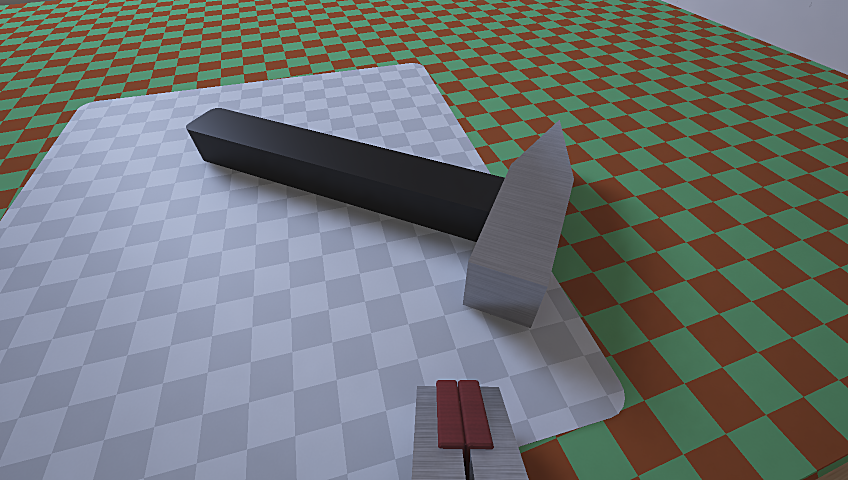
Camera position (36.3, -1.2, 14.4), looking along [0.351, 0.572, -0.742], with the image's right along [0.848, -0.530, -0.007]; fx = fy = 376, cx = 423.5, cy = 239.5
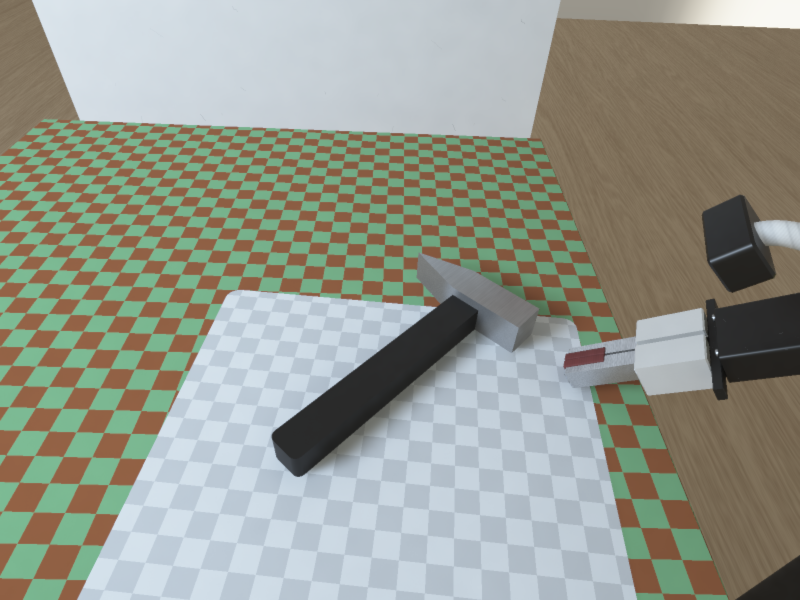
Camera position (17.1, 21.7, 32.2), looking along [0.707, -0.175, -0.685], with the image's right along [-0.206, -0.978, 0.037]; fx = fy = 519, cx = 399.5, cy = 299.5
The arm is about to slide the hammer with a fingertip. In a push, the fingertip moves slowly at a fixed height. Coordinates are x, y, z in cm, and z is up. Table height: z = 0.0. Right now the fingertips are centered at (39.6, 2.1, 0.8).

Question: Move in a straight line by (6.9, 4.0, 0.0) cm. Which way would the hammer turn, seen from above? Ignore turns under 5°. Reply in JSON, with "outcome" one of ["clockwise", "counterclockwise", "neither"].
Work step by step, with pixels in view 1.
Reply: The push goes from (457, 404) to (526, 249).
In view 1, it goes mostly up.
The center of mass is at (505, 214). Projected to the push's height, it's at (502, 224).
The push's line passes right of the center of mass.
Pushing up, right of the center of mass, turns it counterclockwise.
Answer: {"outcome": "counterclockwise"}

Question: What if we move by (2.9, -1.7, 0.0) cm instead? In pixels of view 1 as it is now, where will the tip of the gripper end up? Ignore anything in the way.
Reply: (551, 400)
